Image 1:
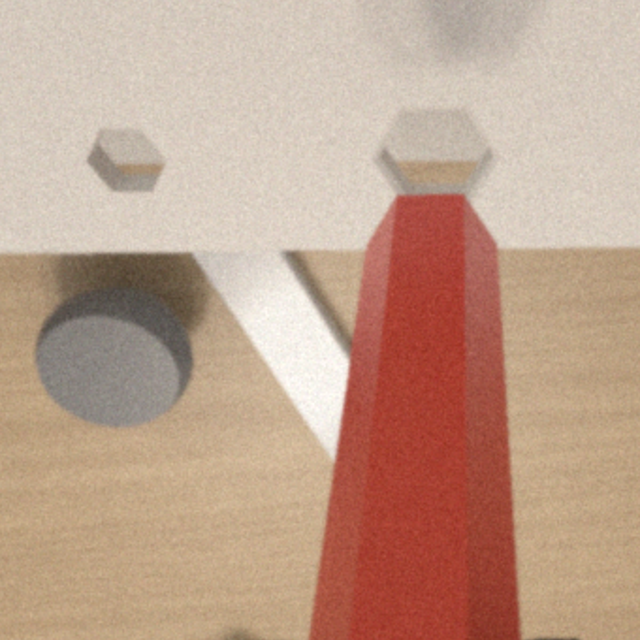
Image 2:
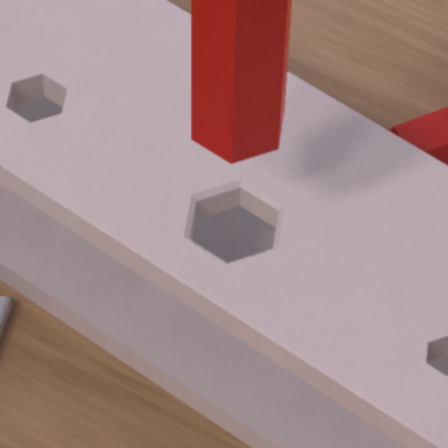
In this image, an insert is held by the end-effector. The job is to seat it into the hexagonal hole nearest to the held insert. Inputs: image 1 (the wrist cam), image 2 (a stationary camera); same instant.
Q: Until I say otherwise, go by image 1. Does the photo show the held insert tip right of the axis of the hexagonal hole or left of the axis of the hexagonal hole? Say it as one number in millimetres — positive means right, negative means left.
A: -0.1
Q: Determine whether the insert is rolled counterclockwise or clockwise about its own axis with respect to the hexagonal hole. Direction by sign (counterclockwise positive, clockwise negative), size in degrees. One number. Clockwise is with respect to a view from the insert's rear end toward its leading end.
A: 0
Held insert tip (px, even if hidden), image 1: [432, 241]
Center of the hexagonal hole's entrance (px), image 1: [436, 158]
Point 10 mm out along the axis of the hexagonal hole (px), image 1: [435, 187]
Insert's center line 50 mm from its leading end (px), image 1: [420, 512]
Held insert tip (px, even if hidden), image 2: [237, 127]
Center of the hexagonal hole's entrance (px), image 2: [234, 221]
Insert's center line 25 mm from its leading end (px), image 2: [241, 25]
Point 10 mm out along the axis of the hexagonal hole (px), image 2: [235, 186]
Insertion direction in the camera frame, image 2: [0.00, 0.49, 0.87]
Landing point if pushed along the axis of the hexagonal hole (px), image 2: [234, 220]
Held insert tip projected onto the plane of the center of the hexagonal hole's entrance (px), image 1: [435, 157]
